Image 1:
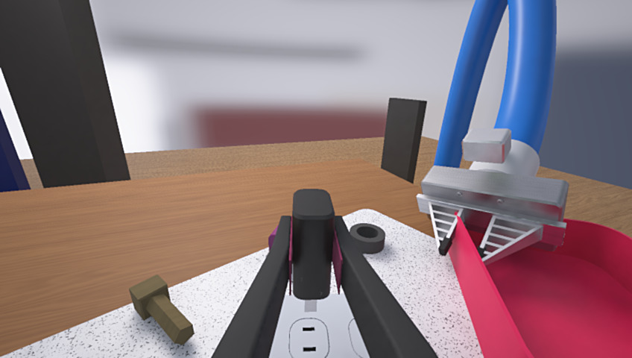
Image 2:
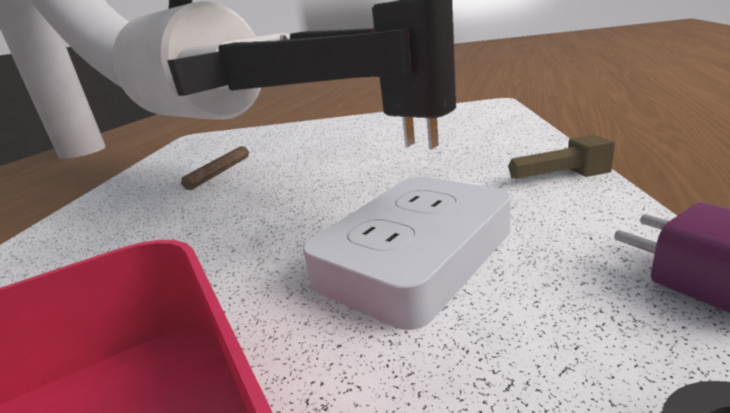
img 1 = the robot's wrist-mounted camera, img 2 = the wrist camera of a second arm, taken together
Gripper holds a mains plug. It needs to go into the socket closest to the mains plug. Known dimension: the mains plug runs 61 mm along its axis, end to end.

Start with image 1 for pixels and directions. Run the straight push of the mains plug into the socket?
Yes. It's lined up and straight, so slide it straight in.

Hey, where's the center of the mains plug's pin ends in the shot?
(310, 301)

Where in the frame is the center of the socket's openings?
(309, 338)

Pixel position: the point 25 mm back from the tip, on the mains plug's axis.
(311, 264)

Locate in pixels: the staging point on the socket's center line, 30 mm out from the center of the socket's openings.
(310, 298)

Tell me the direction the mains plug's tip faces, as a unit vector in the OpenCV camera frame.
[-0.03, 0.94, 0.35]

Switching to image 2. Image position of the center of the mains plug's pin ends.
(421, 146)

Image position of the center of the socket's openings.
(425, 201)

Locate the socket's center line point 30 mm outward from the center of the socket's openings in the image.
(420, 141)

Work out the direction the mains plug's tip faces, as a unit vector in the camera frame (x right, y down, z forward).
[0.13, 0.90, 0.42]

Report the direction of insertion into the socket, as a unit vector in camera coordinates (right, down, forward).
[0.13, 0.90, 0.42]

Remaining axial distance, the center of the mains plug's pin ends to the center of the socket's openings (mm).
28 mm

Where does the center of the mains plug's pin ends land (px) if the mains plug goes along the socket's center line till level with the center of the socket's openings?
(425, 201)

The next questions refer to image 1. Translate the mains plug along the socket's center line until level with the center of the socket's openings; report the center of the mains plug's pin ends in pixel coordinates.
(309, 338)
